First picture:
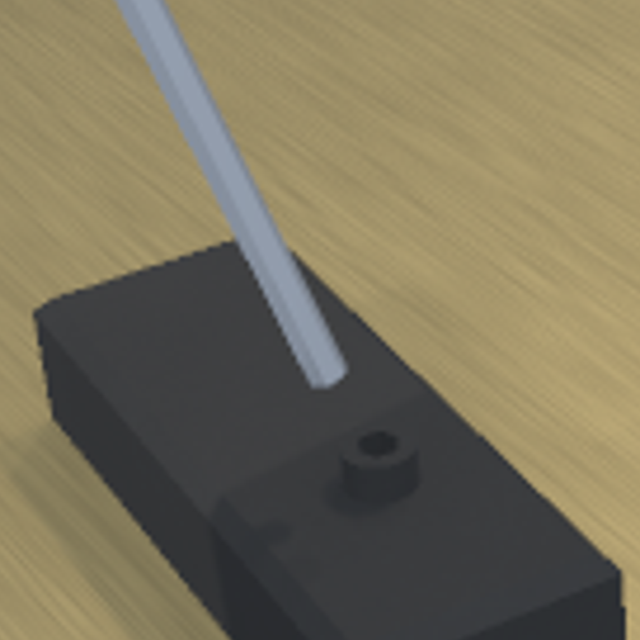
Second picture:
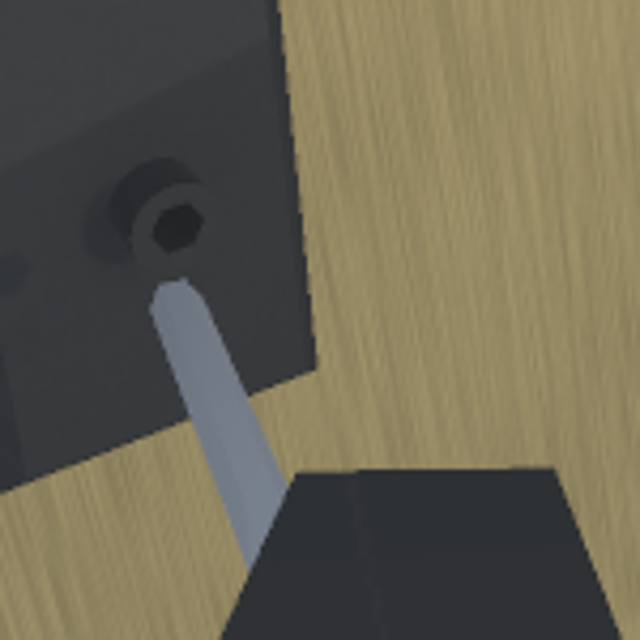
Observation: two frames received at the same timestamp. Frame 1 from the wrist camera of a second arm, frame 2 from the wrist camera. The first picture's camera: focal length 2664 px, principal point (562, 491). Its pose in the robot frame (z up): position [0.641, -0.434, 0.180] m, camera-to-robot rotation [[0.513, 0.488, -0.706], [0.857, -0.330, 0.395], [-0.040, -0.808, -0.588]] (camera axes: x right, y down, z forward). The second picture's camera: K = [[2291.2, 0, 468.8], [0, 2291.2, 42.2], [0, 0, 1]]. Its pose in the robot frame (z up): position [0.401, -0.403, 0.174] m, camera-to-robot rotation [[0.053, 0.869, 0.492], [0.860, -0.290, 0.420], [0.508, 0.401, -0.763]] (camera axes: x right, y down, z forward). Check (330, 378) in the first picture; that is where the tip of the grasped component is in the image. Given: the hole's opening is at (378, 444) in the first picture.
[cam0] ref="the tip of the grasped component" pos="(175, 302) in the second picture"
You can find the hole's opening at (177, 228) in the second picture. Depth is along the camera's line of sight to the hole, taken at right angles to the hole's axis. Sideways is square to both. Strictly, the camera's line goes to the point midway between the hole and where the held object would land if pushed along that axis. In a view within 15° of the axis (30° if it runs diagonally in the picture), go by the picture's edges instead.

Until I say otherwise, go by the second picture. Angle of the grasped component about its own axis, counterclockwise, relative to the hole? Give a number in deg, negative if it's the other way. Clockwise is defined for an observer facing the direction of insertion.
-1
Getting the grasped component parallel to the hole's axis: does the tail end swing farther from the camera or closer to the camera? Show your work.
If it were straight, the grasped component would be seen about 40° from end-on
It's seen about 21° from end-on
Its tail end leans 40 - 21 = 19° closer to the camera, so its tip points farther from the camera
=> farther
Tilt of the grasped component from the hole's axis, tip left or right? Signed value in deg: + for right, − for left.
6
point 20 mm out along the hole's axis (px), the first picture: (356, 225)
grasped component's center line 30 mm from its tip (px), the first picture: (157, 35)
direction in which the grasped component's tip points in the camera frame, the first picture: [0.38, 0.80, 0.46]
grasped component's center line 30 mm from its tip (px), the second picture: (259, 505)
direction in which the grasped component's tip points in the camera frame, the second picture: [-0.25, -0.22, 0.94]
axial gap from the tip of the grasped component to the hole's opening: 7.5 mm
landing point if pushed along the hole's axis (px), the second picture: (126, 244)
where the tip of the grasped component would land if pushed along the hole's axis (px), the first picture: (338, 457)
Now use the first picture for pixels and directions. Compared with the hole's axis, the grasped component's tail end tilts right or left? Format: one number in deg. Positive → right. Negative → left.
-19
